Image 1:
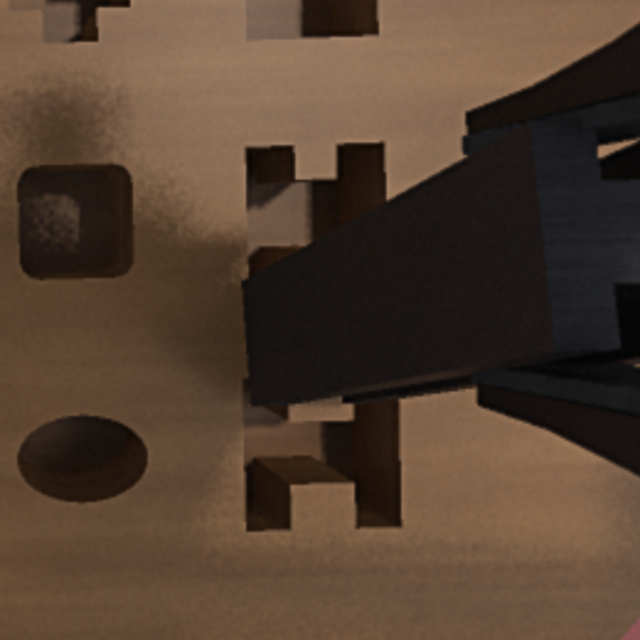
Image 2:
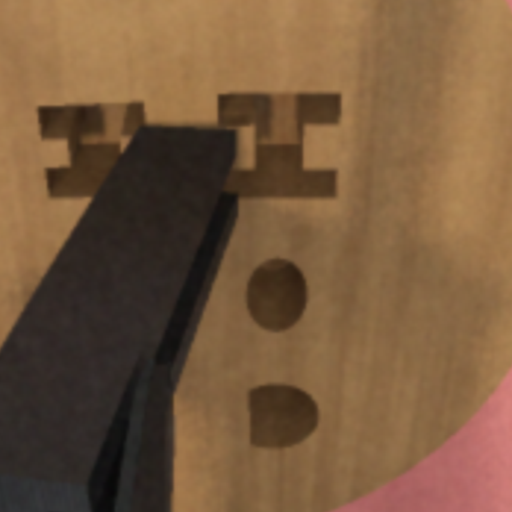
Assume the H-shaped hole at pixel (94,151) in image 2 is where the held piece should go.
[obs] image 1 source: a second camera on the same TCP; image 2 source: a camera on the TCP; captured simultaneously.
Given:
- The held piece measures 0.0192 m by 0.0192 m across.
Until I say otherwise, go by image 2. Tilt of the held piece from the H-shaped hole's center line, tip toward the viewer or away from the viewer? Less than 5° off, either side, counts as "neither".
neither
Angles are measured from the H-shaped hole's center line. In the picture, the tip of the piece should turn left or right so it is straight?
left
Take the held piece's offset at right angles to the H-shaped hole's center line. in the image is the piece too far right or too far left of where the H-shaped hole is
too far right
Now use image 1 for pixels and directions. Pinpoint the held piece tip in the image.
(308, 341)
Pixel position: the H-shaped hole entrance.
(316, 213)
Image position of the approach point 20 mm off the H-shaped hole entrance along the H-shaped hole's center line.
(355, 212)
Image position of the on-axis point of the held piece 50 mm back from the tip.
(437, 300)
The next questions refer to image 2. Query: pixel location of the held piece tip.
(190, 170)
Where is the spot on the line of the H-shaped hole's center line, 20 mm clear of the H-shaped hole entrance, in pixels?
(81, 201)
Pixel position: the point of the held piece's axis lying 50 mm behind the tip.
(121, 312)
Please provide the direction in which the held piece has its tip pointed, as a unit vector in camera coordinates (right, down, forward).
[0.15, -0.64, 0.75]
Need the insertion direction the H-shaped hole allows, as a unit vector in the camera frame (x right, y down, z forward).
[-0.03, -0.68, 0.73]
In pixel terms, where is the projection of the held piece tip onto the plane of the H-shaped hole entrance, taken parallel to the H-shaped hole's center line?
(190, 160)
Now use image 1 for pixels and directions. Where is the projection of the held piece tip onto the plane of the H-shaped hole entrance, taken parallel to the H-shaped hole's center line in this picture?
(301, 339)
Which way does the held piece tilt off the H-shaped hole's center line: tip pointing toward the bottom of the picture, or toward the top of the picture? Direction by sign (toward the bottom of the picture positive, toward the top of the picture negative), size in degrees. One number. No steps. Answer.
11
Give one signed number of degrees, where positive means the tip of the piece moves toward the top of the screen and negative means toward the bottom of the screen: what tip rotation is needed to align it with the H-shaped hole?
11
